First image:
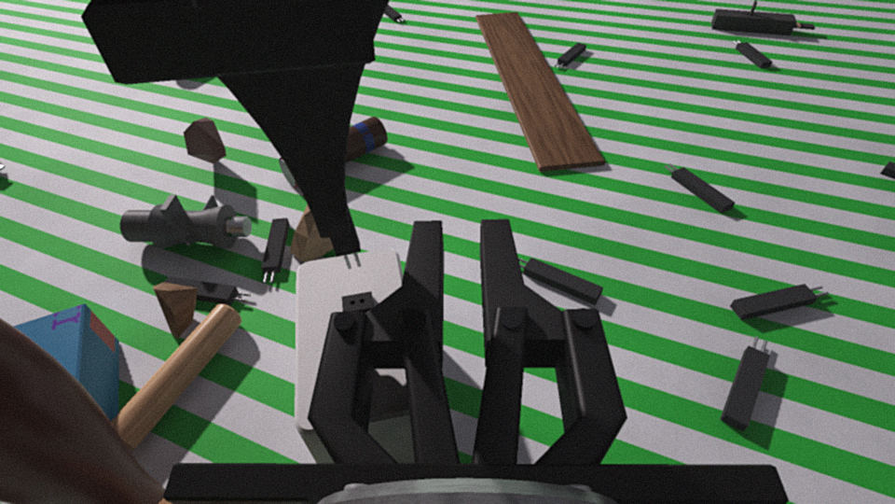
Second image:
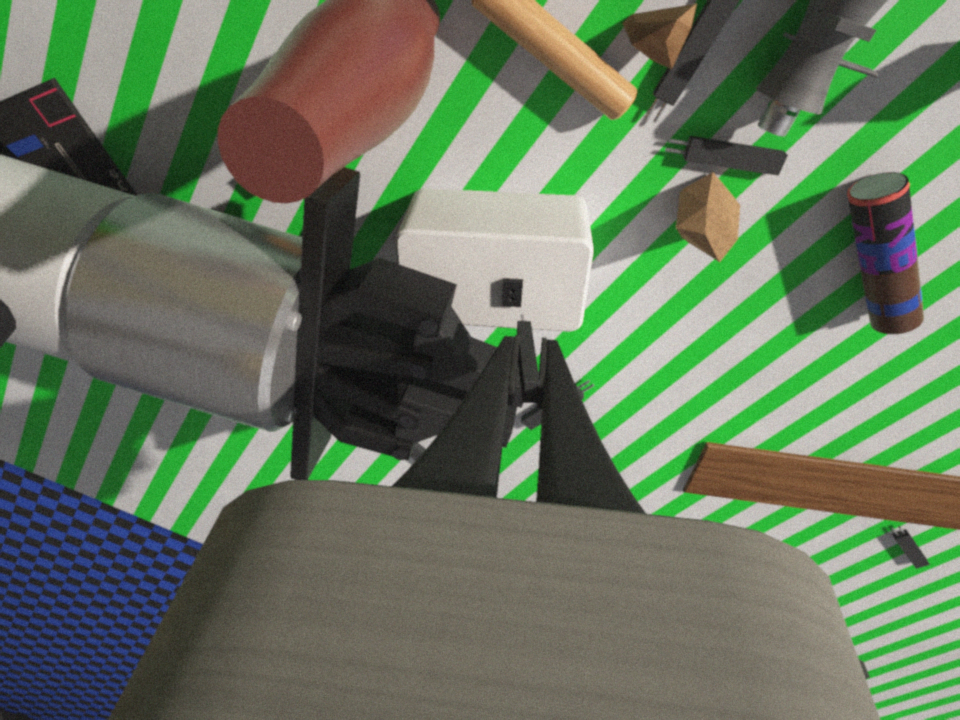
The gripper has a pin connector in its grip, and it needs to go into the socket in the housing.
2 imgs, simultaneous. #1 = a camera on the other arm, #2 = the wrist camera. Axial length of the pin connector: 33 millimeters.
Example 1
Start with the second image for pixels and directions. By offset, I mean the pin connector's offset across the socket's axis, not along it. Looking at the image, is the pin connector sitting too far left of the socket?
No

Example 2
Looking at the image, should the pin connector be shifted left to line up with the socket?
Yes

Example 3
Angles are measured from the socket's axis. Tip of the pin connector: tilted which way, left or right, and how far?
4.7° to the left

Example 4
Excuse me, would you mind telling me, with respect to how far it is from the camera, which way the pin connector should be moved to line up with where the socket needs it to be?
Nearer the camera

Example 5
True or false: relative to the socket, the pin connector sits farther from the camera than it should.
True

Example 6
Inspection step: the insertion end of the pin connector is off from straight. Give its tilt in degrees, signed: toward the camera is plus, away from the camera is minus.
-4.7°

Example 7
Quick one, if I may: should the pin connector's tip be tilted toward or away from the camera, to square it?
Toward
